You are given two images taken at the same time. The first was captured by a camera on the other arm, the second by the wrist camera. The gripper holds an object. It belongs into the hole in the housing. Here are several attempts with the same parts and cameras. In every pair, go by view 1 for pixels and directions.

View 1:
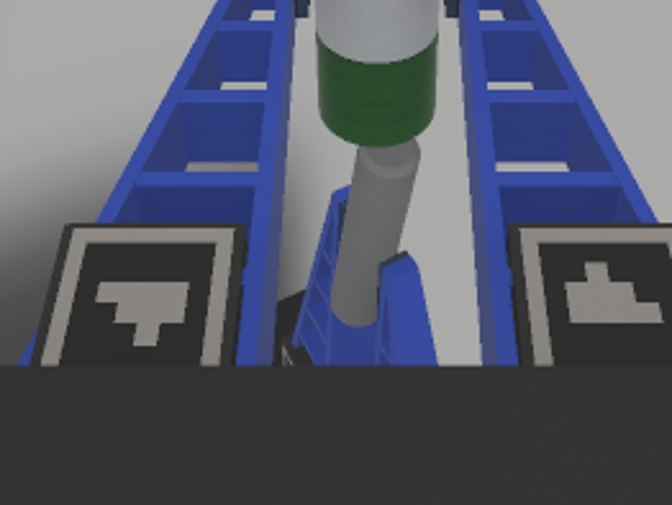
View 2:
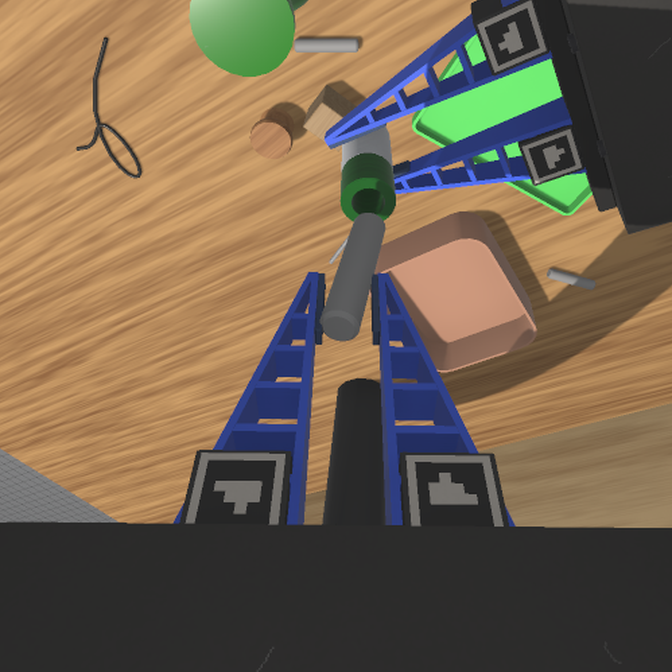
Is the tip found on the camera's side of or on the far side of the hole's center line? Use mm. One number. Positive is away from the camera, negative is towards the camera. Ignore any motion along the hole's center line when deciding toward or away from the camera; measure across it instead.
0.7
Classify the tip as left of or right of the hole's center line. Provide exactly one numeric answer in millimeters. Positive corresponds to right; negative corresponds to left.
2.0
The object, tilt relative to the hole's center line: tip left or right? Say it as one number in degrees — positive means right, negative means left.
6.9
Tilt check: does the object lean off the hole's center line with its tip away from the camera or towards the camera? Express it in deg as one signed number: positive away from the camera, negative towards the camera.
-7.9

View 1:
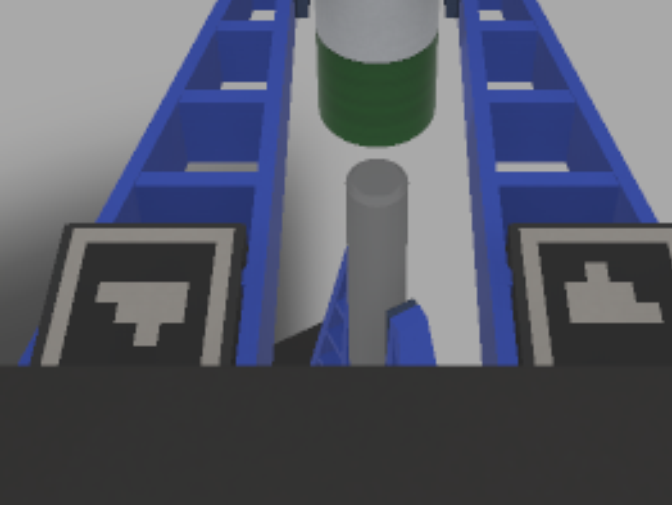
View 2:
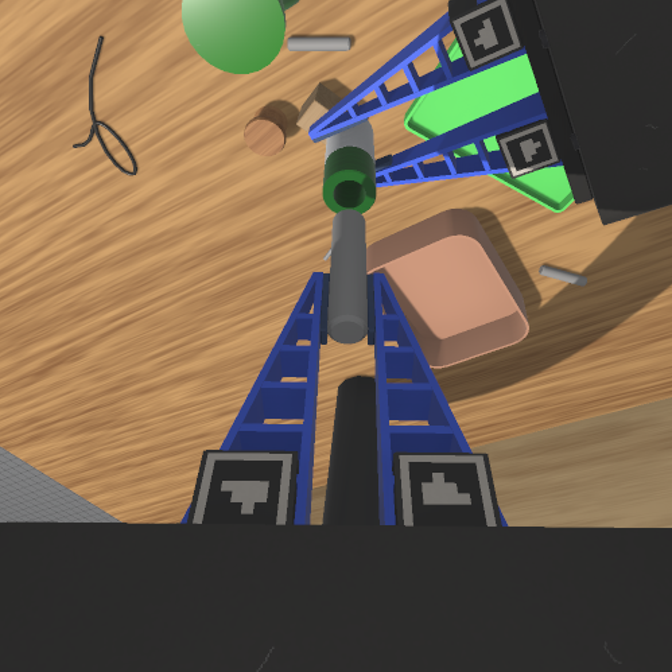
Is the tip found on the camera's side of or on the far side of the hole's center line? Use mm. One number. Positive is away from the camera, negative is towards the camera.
0.0
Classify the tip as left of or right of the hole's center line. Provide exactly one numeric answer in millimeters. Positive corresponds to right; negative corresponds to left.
0.0
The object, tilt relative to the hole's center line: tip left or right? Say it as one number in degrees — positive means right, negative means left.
0.0
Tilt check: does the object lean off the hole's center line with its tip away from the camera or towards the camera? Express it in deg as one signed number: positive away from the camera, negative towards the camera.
0.0

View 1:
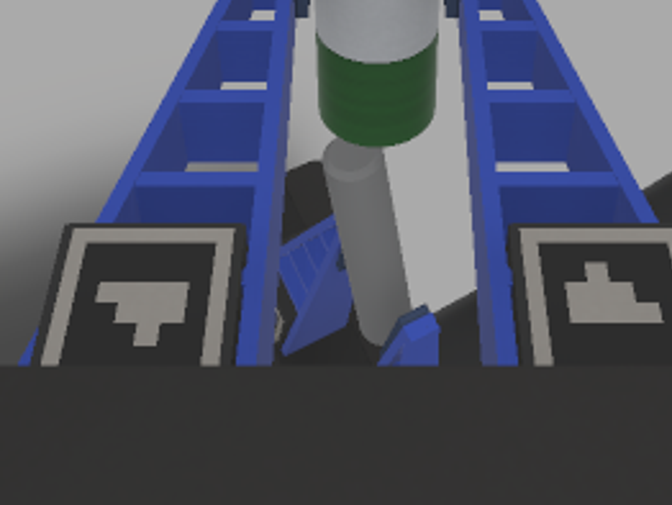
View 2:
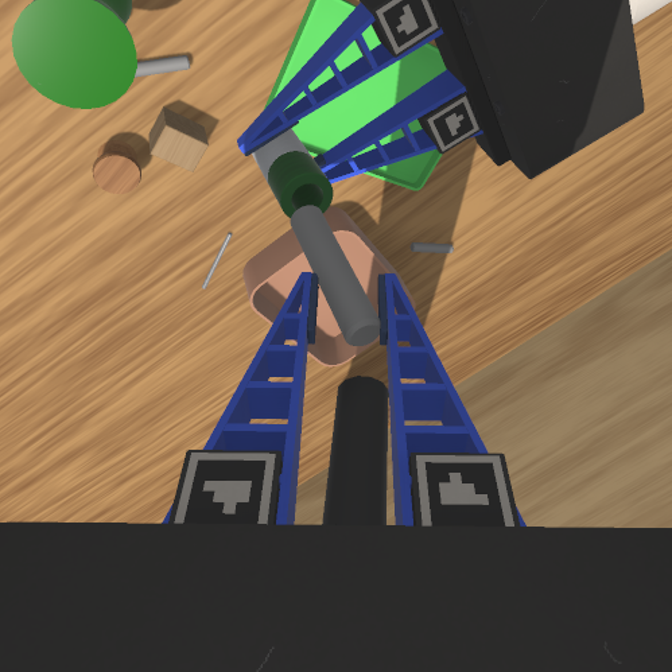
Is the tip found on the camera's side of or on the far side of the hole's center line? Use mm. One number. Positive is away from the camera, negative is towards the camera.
3.2
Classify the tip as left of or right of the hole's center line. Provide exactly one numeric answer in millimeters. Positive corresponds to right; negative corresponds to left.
-3.8
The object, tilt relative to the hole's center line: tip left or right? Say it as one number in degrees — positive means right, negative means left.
-7.0
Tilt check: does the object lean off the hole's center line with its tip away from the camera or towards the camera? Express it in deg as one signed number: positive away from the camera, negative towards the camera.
-3.2

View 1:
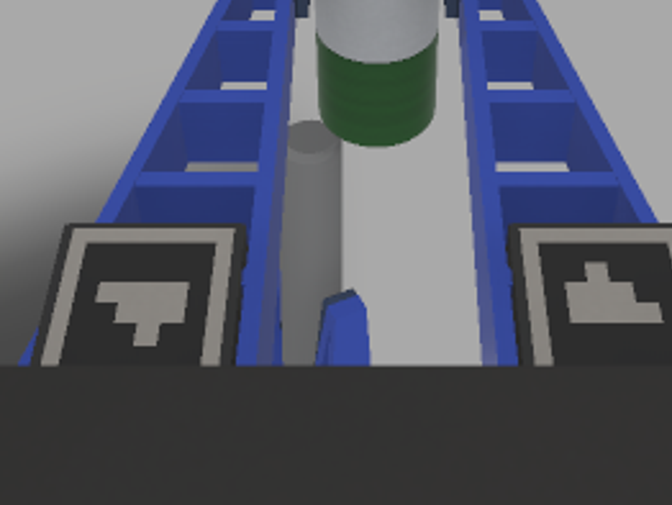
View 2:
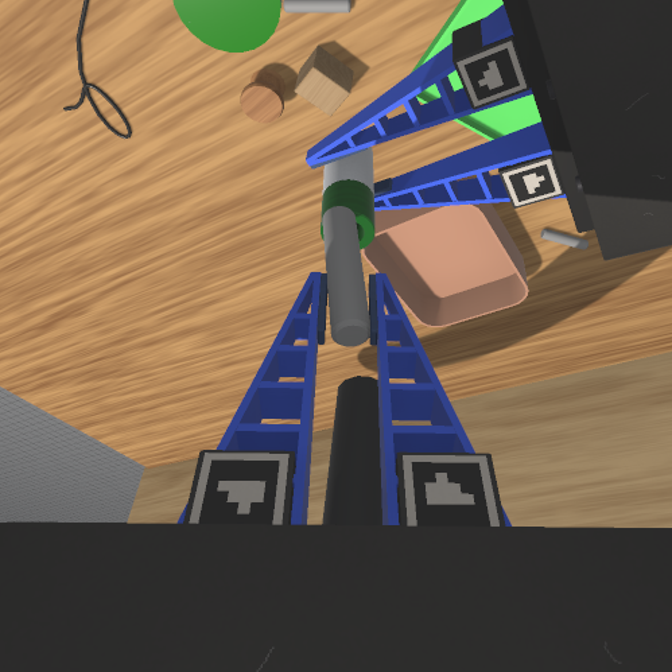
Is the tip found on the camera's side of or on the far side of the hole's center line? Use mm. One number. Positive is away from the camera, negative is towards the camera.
-1.8
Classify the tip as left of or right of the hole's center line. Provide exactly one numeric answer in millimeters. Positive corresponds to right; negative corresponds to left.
-9.9
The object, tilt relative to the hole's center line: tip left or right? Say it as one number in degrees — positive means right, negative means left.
1.4
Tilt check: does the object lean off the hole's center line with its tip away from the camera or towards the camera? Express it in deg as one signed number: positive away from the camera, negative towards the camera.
6.2
